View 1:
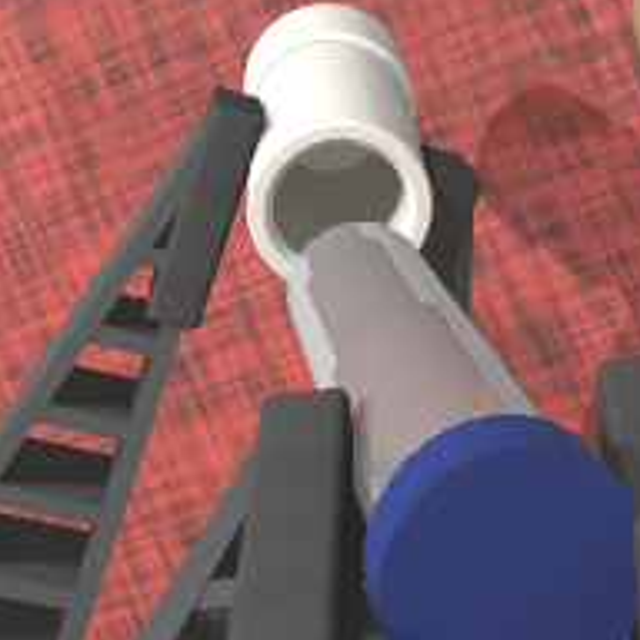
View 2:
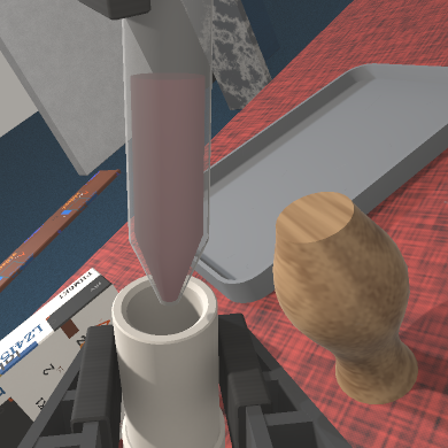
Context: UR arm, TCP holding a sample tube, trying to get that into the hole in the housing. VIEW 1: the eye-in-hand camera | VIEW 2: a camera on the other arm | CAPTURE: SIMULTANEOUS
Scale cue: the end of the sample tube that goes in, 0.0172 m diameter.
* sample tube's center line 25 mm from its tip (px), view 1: (371, 314)
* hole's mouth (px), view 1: (341, 210)
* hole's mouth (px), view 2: (164, 303)

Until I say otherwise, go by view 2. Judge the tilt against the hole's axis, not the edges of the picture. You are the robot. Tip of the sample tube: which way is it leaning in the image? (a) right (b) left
b
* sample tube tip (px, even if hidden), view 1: (339, 256)
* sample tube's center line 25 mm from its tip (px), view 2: (168, 194)

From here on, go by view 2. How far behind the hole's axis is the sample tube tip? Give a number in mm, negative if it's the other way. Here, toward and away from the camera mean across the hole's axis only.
-4.6

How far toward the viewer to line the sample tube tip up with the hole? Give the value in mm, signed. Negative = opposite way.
-4.6
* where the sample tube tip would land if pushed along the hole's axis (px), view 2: (170, 316)
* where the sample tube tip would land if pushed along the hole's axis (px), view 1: (338, 242)

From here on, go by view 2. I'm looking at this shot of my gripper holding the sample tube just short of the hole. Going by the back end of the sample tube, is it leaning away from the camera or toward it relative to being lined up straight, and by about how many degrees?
Away from the camera, 9°

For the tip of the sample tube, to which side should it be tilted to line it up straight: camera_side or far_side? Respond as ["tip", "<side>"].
["tip", "far_side"]
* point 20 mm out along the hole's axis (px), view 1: (348, 271)
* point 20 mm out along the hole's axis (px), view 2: (159, 231)
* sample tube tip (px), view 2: (169, 300)
